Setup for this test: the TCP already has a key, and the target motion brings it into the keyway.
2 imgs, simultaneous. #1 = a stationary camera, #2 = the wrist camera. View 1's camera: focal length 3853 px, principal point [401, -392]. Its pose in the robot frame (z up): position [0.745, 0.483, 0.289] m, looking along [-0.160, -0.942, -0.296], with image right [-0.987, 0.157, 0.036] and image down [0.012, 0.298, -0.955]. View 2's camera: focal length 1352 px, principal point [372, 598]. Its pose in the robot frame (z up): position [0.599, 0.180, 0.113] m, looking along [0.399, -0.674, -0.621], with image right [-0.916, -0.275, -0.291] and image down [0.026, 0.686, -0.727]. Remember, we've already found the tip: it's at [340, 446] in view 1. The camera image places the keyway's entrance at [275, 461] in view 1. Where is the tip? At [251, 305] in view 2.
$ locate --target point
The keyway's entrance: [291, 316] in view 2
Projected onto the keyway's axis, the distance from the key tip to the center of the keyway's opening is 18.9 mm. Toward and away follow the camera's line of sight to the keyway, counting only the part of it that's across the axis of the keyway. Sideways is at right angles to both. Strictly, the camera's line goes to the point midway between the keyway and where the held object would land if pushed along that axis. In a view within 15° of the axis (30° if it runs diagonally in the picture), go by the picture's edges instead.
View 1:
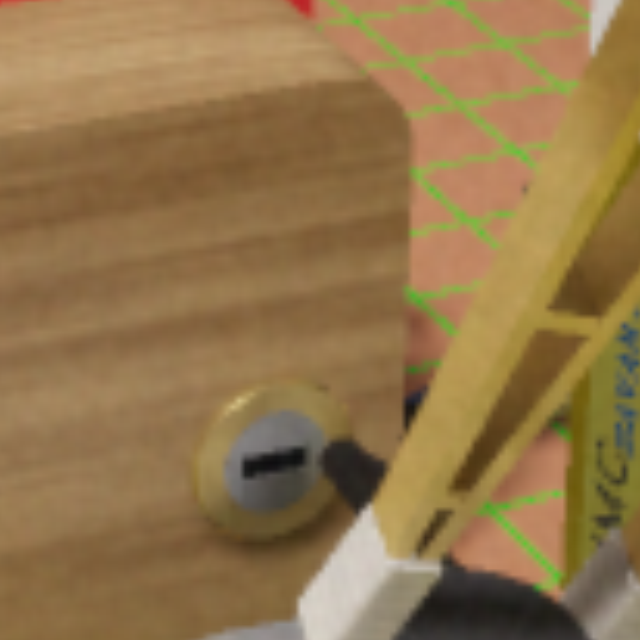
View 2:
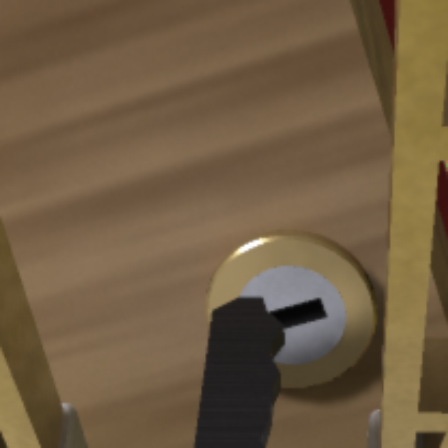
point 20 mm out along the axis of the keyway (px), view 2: [283, 396]
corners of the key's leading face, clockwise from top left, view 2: [240, 296], [262, 296], [263, 315], [241, 315]
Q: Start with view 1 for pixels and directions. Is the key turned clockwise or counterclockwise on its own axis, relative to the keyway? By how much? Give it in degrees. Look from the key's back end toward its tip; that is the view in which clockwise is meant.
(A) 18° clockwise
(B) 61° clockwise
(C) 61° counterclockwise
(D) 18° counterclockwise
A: A
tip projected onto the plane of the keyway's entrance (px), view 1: [280, 378]
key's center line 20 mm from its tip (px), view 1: [407, 531]
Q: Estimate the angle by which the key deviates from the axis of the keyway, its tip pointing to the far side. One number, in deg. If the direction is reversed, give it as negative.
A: -3
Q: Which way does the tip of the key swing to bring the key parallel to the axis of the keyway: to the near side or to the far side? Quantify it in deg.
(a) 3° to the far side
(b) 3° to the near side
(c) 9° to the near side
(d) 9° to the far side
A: a
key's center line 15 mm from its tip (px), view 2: [245, 379]
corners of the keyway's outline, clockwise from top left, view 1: [243, 458], [308, 444], [307, 465], [242, 479]
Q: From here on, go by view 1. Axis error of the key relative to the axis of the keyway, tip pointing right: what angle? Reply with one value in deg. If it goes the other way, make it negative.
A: 2
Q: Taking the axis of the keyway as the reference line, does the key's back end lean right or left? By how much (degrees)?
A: 2° left
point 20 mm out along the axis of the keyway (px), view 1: [339, 535]
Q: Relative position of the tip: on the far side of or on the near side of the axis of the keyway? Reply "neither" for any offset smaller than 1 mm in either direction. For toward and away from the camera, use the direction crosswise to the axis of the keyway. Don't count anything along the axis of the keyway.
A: near side
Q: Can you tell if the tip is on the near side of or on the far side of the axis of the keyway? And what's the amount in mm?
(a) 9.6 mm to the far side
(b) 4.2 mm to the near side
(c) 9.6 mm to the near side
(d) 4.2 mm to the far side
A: c
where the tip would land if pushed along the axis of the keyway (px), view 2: [262, 234]
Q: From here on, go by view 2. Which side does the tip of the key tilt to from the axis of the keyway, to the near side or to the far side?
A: near side
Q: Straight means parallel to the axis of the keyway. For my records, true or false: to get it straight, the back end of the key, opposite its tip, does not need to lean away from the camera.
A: True
